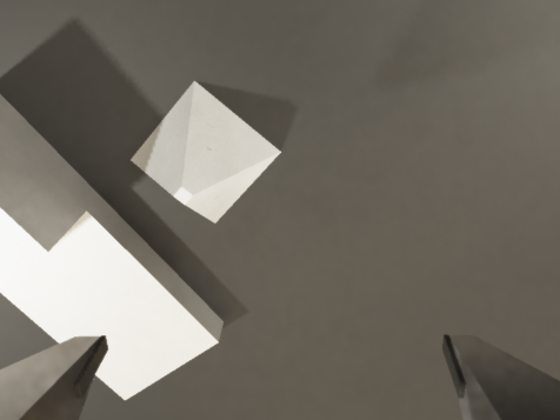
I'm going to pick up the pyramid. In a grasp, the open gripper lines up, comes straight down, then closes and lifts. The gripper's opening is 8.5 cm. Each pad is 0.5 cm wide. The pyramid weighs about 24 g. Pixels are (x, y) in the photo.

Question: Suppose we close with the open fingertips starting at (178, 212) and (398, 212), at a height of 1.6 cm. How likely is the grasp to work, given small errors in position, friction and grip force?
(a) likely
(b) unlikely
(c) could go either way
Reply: b
